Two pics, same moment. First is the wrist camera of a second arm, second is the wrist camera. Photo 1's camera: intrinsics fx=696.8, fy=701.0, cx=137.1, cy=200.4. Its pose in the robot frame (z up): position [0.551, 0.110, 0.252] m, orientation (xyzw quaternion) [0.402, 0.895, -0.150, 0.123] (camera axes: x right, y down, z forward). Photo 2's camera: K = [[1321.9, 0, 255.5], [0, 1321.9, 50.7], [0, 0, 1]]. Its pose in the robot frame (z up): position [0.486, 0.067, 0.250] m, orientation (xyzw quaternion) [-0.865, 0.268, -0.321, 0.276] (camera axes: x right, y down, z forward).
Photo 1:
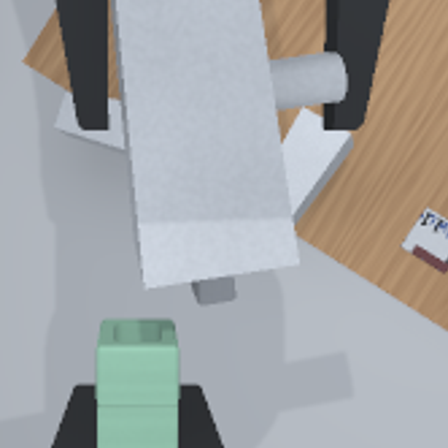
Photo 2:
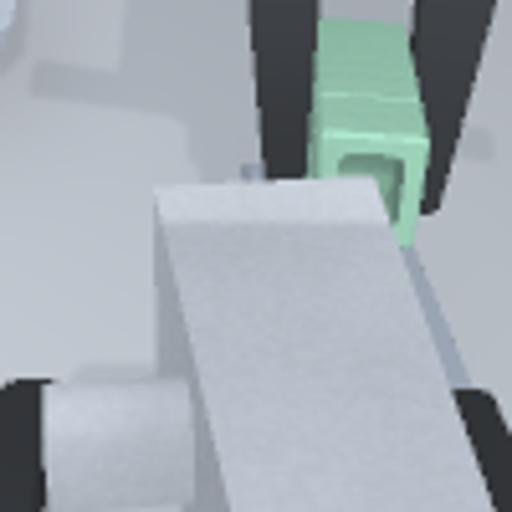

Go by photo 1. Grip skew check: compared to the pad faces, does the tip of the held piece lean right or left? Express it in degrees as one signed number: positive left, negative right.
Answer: -8
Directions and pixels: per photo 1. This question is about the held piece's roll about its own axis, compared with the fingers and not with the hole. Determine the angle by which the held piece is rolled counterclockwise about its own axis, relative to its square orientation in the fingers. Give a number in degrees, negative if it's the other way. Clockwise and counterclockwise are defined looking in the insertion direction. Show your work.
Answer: Across its tip, its midline runs from (194, 296) to (232, 290)
Square in the fingers, that would run from (194, 296) to (232, 290)
So it's rolled about 0°
So: 0
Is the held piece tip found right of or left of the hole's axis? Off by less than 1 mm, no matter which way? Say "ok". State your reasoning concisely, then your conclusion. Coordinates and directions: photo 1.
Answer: Tip at (213, 293), hole at (137, 332)
Gap along the axis ≈ 3.7 mm
Pushed straight in, it lands at (213, 321)
Its miss has a component of 75.3 px right
Scale that way ≈ 7.87 px/mm
Offset = 75.3 / 7.87 = 9.6 mm
So: Right
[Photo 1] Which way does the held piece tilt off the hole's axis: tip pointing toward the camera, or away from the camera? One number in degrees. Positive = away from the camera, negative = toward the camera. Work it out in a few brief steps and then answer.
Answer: If it were straight, the held piece would be seen about 76° from end-on
It's seen about 68° from end-on
Its rear end leans 76 - 68 = 8° toward the camera, so its tip points away from the camera
So: 8
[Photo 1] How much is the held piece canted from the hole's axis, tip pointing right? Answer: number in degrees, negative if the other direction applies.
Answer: 8
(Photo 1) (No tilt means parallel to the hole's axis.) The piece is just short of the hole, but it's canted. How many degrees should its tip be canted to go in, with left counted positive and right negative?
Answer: +8°
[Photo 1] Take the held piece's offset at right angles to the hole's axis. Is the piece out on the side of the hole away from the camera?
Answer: Yes
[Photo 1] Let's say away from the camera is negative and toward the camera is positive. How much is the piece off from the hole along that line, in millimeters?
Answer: -5.3 mm
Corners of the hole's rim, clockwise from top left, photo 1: (114, 322), (160, 322), (162, 342), (112, 342)
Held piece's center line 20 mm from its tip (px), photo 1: (194, 141)
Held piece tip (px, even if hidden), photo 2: (253, 253)
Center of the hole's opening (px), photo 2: (368, 193)
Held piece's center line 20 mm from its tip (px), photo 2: (290, 385)
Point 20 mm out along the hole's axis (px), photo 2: (385, 338)
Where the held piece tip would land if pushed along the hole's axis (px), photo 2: (253, 229)
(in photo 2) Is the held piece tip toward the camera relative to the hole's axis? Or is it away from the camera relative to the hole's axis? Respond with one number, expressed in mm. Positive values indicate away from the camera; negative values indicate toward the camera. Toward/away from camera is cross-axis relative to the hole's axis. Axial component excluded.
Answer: 3.3
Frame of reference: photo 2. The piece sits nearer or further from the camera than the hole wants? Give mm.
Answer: Further, 3.3 mm.
